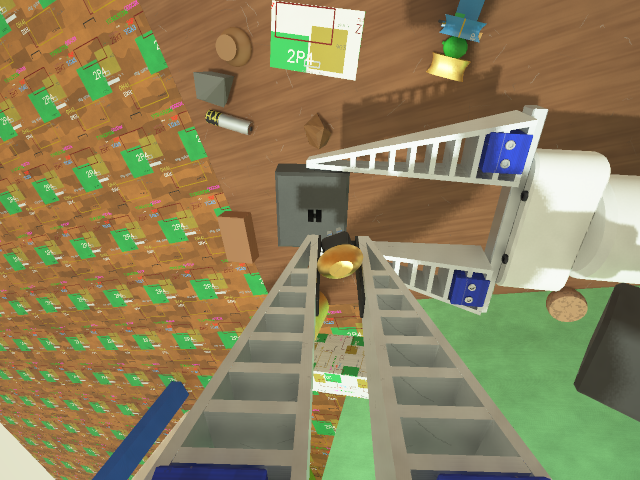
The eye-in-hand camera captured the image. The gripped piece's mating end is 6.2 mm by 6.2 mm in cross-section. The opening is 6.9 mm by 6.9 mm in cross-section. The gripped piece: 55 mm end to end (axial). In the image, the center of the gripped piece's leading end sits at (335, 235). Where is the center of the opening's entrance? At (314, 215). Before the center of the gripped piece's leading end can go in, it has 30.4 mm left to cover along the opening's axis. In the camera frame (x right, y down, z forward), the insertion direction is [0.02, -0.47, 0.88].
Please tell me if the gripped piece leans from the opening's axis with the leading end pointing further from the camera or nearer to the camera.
further
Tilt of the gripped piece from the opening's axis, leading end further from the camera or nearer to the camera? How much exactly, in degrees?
18° further
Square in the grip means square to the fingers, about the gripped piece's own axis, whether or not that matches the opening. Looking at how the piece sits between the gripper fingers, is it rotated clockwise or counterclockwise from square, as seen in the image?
Counterclockwise
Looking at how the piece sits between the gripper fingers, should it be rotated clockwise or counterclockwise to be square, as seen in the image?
Clockwise
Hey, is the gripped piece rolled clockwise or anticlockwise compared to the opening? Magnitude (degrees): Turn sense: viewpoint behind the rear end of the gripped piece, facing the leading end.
21° anticlockwise
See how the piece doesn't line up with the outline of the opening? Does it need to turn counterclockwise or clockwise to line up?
clockwise
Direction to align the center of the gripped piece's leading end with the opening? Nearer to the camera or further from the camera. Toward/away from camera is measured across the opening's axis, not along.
further
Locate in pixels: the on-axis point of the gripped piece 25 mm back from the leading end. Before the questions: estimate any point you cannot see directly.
(337, 247)
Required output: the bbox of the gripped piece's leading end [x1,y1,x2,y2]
[327, 226, 344, 244]
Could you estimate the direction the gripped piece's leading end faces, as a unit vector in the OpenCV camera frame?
[0.02, -0.18, 0.98]
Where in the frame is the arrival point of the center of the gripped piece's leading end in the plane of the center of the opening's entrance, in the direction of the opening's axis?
(334, 208)
